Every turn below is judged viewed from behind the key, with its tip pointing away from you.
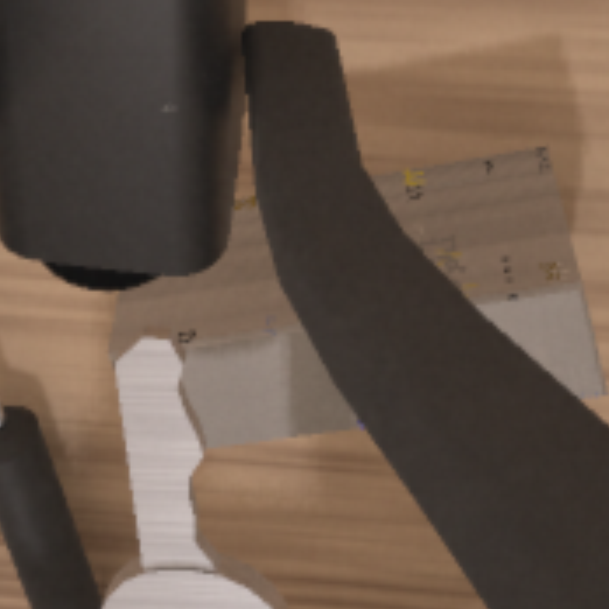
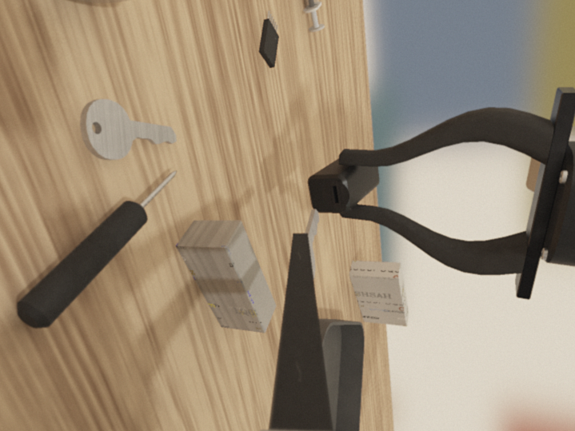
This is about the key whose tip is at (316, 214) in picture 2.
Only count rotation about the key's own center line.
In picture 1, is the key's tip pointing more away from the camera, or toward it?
Toward
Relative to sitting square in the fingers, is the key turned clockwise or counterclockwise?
Counterclockwise
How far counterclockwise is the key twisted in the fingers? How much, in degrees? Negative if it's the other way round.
14
